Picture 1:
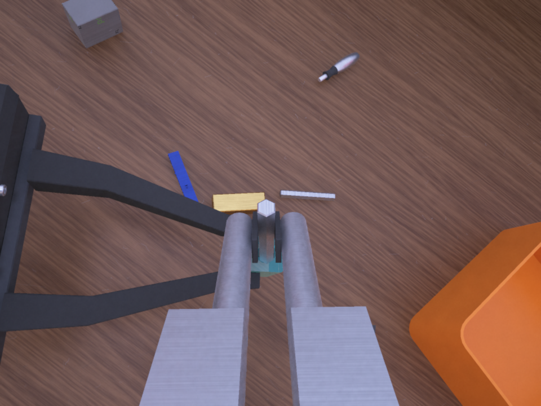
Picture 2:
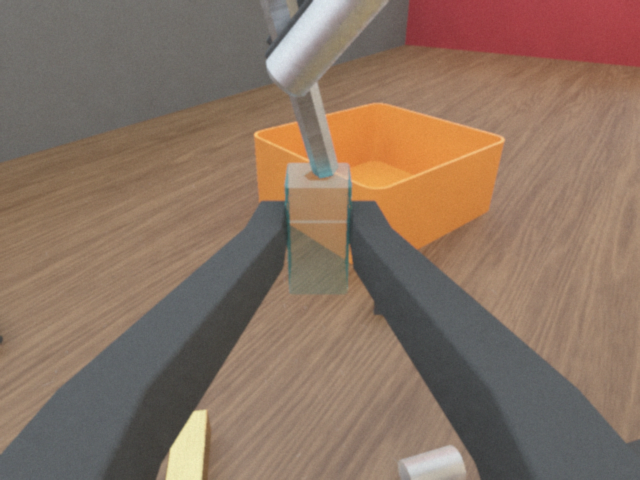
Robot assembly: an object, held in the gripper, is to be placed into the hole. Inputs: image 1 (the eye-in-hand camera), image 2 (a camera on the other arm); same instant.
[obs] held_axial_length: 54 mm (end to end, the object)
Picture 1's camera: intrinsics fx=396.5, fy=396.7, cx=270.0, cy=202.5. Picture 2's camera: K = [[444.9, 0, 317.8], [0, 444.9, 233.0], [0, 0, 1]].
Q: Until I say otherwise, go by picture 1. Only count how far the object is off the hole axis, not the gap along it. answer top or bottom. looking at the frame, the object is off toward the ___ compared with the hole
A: bottom
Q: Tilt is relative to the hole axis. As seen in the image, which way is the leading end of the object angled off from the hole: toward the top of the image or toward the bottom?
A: bottom
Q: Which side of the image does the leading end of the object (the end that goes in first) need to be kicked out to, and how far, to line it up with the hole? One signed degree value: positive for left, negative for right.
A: 11°
